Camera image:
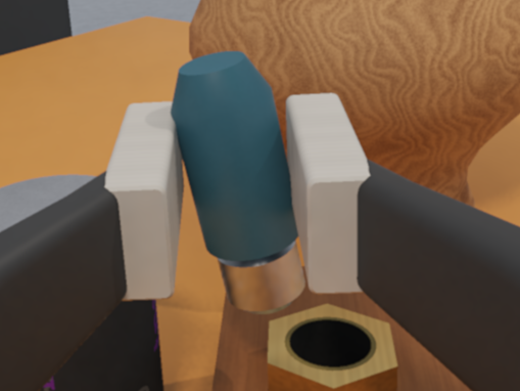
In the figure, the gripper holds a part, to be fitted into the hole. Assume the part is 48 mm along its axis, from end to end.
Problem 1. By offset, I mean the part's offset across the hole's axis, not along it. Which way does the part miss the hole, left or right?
left

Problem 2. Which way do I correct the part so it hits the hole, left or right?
right
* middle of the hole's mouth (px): [330, 342]
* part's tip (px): [268, 297]
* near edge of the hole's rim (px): [332, 367]
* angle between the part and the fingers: 89.5 deg
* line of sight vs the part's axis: 57.6 deg
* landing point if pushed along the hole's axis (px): [269, 342]
